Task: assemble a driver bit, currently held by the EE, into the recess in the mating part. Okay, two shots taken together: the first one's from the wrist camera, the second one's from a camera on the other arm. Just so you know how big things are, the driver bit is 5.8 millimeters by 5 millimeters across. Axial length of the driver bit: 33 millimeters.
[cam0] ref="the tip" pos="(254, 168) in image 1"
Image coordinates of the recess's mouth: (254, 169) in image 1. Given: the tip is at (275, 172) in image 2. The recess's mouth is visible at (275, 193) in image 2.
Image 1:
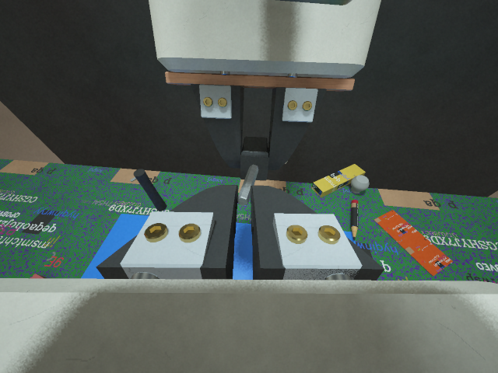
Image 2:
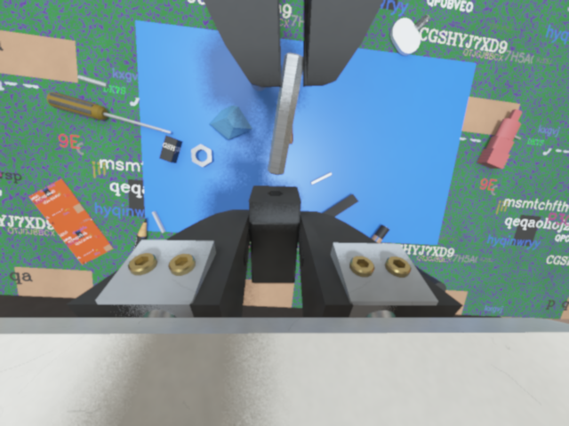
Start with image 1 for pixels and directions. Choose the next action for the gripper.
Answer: Swing the driver bit's tail end 8° right, pivoting on its tip. Twist it 14° counterclockwise, as seen from its tail end. Move the driver bit 6.0 mm farther from the camera. Then push it straight in.
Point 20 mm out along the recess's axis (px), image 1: (253, 186)
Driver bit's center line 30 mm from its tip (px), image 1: (243, 198)
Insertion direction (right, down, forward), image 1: [0.05, -0.57, 0.82]
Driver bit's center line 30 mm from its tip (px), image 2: (292, 67)
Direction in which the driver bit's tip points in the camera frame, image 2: [-0.18, 0.89, 0.42]
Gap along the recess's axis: 9.6 mm
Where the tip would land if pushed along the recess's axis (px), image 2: (274, 199)
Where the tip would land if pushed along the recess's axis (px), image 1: (254, 160)

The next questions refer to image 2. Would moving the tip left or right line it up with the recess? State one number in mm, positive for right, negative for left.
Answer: 0.1

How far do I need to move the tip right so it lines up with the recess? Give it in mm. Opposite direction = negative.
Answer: 0.1
